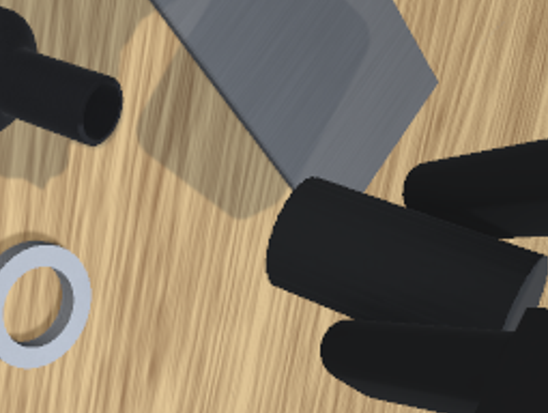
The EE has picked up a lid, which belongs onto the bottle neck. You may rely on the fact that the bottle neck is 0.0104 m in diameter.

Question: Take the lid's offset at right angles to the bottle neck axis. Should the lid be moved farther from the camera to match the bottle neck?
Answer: Yes

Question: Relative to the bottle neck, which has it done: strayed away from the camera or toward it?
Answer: toward

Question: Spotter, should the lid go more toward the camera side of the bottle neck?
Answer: No

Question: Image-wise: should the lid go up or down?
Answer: Up
